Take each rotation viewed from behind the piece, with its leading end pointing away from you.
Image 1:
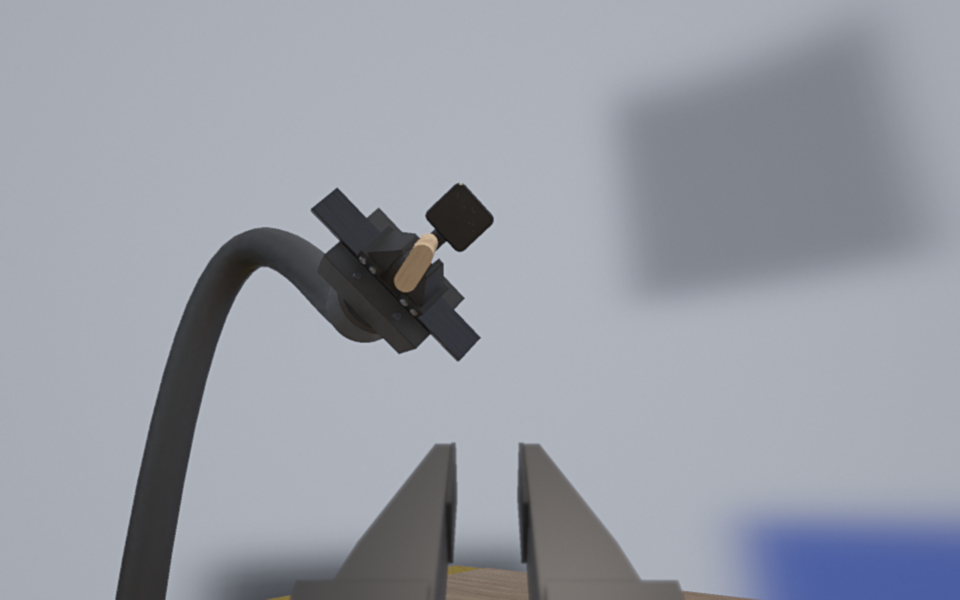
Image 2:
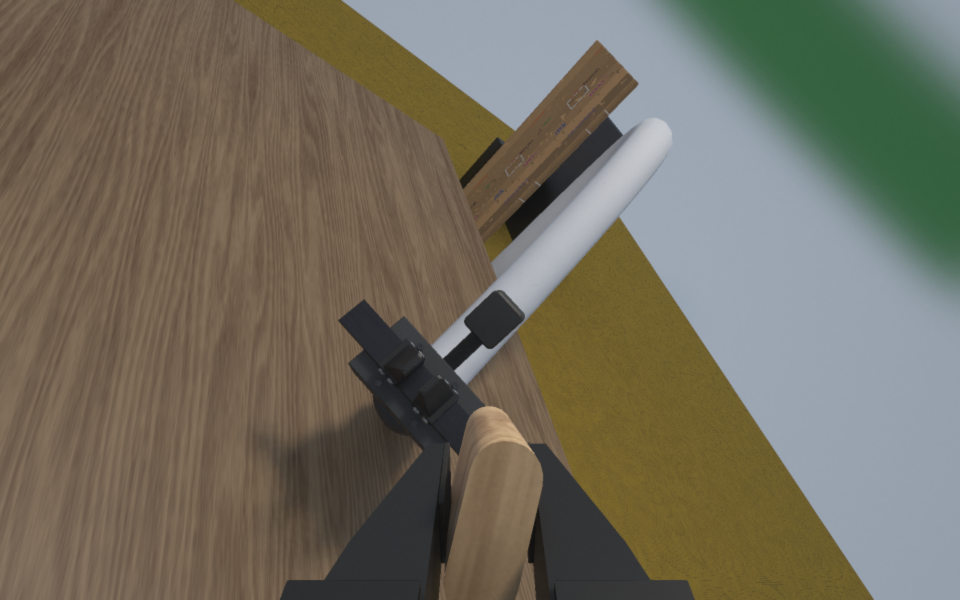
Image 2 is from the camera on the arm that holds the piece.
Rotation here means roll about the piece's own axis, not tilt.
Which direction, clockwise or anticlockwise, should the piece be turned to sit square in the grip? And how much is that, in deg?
Anticlockwise, 14°
